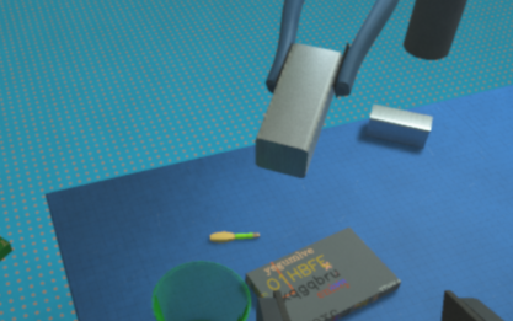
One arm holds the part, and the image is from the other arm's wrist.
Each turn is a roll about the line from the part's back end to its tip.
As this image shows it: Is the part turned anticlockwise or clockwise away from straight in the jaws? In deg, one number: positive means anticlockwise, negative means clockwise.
-17
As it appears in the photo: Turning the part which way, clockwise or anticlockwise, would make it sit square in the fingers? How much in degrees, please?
anticlockwise, 17 degrees
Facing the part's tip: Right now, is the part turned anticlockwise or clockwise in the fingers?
clockwise
